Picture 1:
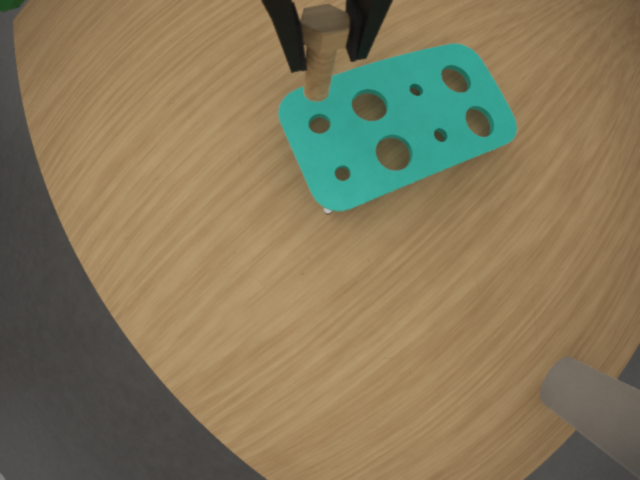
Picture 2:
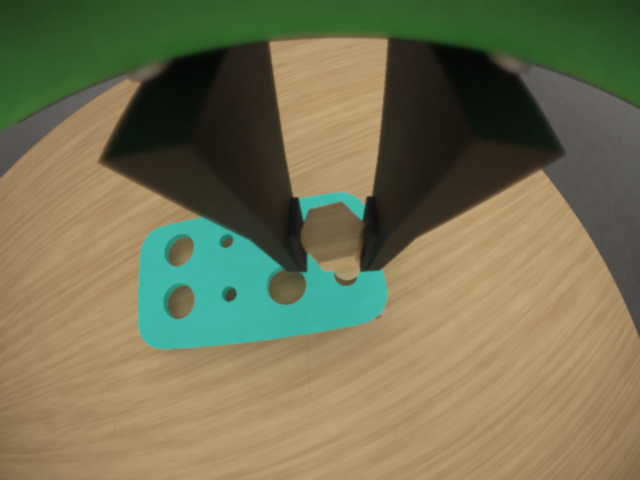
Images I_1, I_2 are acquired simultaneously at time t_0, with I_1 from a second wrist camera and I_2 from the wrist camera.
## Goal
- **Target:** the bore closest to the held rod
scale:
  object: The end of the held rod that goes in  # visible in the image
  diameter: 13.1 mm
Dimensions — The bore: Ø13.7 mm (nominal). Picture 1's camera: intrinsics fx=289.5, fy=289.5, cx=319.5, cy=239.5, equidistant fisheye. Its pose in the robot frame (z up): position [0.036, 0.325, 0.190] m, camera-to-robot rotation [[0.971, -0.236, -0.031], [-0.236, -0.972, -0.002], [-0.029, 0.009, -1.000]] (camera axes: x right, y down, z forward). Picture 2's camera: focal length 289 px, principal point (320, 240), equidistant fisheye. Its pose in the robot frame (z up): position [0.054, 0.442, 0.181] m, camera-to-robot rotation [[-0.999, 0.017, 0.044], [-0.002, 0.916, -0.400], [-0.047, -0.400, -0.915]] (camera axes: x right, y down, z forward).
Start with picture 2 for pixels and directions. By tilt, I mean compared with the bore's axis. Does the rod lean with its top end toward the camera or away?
toward
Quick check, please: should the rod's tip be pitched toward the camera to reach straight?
Yes
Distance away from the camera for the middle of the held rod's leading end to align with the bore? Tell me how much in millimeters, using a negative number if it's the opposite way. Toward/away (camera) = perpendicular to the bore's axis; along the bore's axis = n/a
5.4
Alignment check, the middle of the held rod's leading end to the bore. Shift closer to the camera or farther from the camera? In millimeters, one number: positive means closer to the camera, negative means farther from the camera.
-5.4
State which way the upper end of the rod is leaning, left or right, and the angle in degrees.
Left, 7.1 degrees
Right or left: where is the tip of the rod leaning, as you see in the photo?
right
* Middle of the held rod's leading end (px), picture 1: (316, 91)
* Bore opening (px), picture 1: (319, 123)
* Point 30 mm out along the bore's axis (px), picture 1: (317, 102)
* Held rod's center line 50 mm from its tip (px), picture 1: (325, 18)
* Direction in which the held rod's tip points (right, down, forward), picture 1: [-0.08, 0.13, 0.99]
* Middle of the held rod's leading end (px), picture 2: (347, 266)
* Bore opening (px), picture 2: (345, 274)
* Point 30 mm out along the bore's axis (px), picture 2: (348, 256)
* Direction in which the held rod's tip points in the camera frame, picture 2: [0.19, 0.29, 0.94]
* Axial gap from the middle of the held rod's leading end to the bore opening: 31.8 mm
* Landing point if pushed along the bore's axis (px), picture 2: (344, 283)
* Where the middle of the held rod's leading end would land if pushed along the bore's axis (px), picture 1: (318, 115)
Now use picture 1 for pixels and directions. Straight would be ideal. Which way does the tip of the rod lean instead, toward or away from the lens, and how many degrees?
Toward the lens, 7.7°
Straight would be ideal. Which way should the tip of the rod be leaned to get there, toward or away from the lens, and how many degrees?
Away from the lens, 7.7°
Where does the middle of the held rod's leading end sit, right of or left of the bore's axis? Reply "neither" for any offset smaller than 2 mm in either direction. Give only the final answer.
neither
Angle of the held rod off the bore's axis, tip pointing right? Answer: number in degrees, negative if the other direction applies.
-7.0
